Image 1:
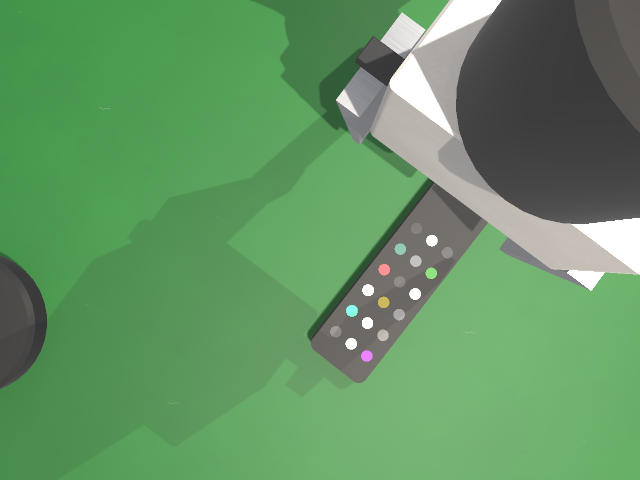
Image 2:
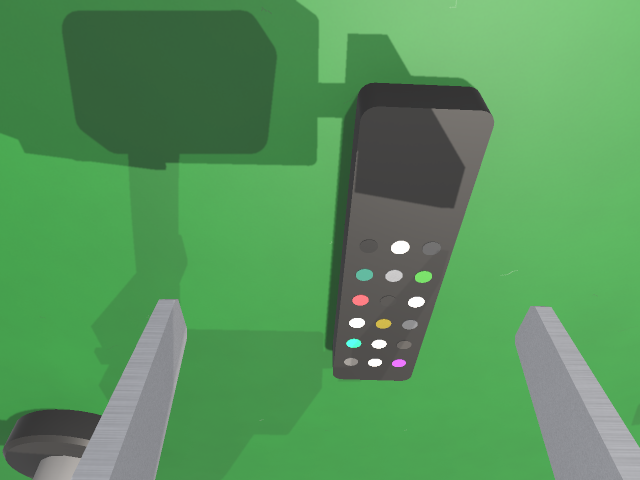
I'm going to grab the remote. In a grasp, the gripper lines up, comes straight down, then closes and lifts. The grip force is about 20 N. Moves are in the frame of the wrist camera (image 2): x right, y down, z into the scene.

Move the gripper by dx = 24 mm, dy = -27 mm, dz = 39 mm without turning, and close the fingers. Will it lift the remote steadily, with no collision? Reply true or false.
false
